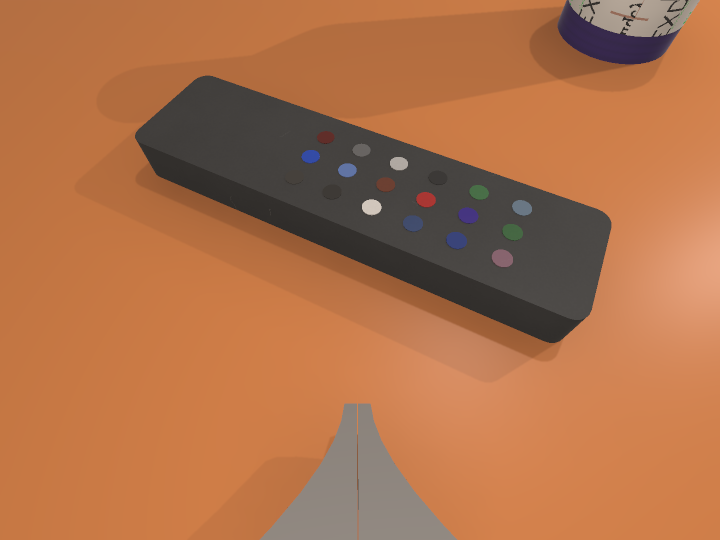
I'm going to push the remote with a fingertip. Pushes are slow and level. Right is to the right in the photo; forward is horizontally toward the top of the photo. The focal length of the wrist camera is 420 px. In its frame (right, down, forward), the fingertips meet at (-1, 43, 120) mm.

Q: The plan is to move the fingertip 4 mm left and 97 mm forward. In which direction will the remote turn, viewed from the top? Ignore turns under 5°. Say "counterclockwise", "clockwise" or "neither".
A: neither

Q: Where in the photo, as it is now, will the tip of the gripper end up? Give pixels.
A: (348, 171)

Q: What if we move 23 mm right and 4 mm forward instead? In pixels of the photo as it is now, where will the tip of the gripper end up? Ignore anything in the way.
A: (435, 406)

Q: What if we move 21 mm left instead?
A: (285, 421)

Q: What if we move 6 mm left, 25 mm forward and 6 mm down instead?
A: (339, 347)
